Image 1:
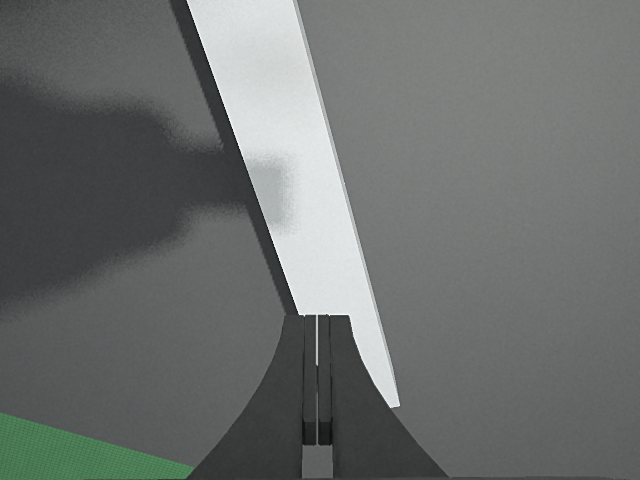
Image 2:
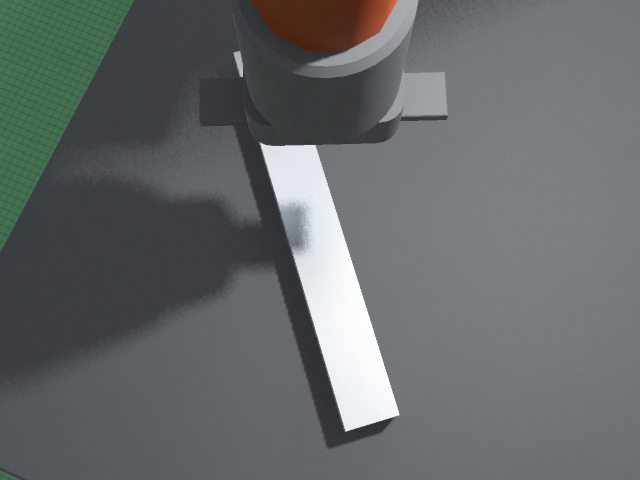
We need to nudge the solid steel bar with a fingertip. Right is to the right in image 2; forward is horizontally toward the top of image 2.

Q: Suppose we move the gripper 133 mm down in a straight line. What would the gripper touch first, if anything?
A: The solid steel bar
